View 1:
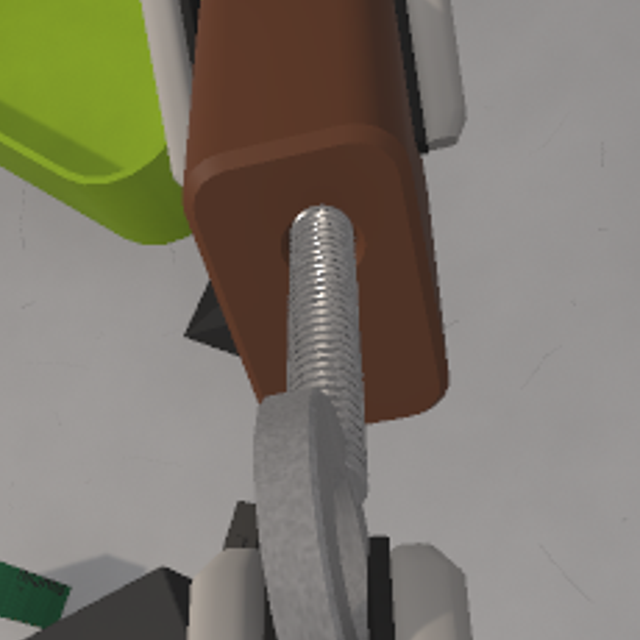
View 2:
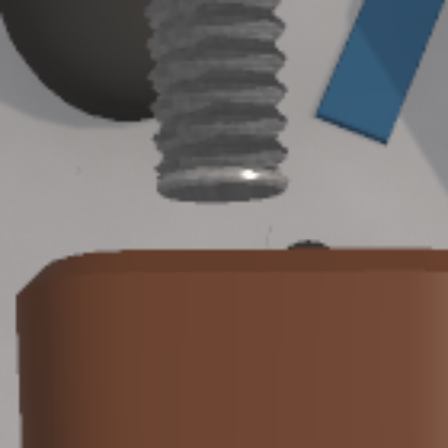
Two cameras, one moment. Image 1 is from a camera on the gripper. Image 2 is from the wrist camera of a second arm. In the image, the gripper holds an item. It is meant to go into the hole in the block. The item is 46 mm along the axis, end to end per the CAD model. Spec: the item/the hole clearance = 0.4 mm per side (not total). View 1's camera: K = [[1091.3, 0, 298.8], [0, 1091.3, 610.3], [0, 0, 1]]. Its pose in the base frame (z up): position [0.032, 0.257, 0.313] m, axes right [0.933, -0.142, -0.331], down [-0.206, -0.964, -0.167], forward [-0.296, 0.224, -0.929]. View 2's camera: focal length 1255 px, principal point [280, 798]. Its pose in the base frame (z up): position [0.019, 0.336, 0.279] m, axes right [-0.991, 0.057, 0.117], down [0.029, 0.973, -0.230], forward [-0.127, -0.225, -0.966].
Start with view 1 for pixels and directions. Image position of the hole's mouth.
[322, 246]
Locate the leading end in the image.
[321, 233]
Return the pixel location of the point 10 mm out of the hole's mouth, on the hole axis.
[325, 330]
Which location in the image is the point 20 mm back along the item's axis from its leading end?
[324, 390]
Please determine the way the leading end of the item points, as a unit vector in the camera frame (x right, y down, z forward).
[0.00, -0.74, 0.68]
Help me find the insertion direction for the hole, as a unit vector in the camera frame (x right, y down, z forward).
[0.00, -0.83, 0.56]
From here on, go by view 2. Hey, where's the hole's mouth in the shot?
[244, 306]
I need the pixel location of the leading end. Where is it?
[222, 193]
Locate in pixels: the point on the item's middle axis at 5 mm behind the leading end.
[216, 37]
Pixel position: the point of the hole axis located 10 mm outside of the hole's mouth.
[241, 32]
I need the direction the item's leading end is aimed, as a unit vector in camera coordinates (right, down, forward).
[0.03, 0.95, 0.30]
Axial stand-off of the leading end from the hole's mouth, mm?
3 mm
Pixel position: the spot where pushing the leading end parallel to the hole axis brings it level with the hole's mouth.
[223, 285]
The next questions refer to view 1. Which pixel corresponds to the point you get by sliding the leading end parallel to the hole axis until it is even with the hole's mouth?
[321, 208]
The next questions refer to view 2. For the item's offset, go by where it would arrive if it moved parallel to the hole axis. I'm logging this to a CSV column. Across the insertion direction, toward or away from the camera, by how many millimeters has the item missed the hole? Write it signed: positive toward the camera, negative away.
4
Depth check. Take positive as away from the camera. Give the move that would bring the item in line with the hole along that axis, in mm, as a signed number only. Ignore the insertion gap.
+4
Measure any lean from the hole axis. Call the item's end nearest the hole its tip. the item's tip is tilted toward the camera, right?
no
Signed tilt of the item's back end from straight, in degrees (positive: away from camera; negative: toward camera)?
-8.1°
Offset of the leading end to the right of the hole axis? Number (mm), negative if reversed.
-1
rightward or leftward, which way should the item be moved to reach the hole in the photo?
rightward
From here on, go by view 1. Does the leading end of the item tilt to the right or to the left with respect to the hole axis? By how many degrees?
right, 0.2 degrees
